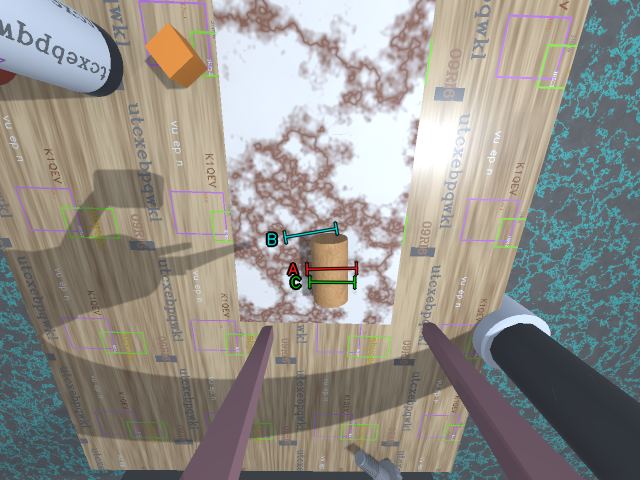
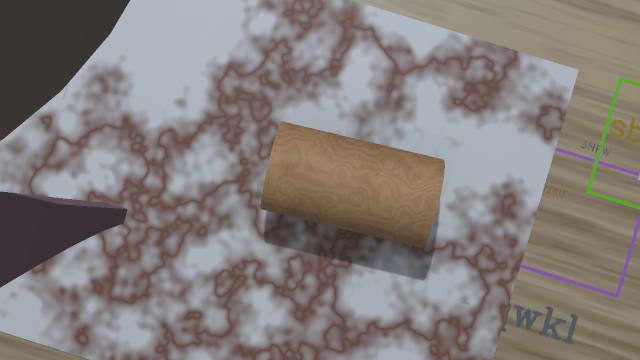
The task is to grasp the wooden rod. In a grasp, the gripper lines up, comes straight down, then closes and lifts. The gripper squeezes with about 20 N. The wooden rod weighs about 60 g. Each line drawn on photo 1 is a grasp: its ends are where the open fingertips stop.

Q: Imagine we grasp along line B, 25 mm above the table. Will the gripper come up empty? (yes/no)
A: yes
